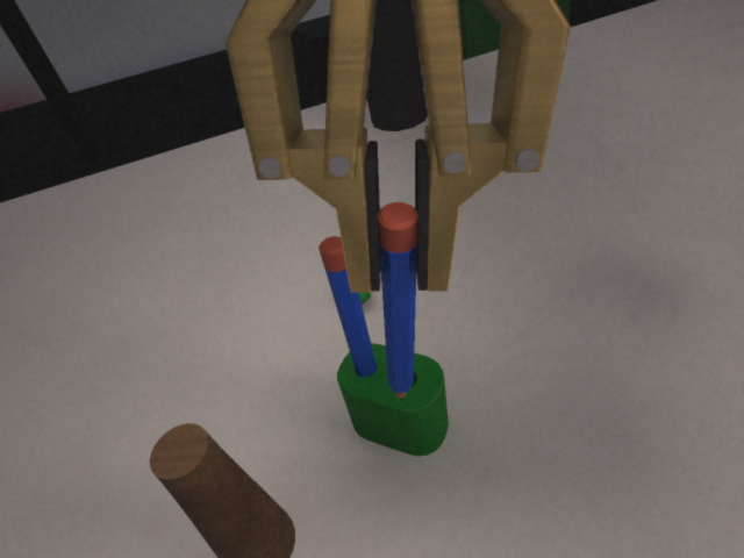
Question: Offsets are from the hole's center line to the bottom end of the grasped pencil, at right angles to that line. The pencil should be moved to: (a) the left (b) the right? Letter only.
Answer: b

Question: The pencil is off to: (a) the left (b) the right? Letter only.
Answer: a

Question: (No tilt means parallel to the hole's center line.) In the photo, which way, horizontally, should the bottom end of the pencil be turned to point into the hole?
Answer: Right

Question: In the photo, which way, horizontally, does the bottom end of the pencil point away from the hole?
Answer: Left

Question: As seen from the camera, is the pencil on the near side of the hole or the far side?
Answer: near

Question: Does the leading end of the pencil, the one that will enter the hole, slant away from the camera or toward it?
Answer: away

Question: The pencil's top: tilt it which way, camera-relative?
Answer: Away from the camera.

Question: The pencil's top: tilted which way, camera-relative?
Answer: Toward the camera.
